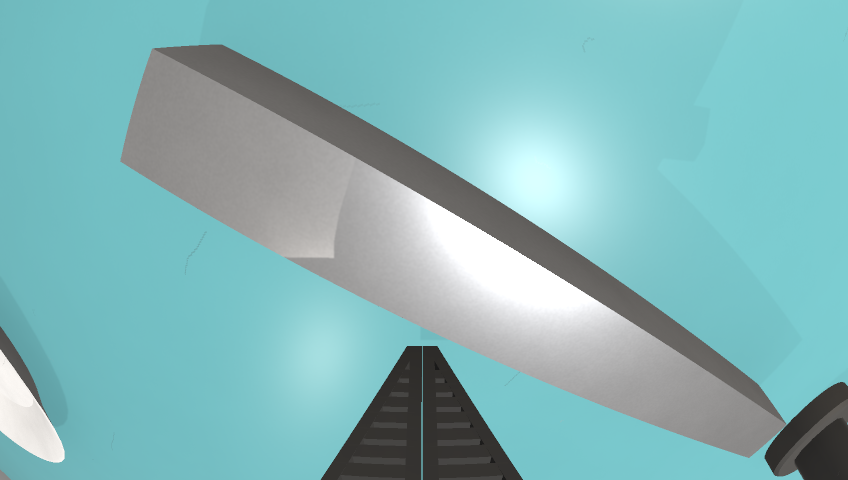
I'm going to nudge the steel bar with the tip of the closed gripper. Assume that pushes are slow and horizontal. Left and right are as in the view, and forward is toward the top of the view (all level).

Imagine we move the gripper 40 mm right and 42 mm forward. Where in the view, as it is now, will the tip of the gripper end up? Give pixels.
[571, 244]

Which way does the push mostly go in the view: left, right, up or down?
right

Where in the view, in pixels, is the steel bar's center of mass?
[609, 339]

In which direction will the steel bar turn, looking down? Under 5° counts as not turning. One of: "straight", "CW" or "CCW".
CW
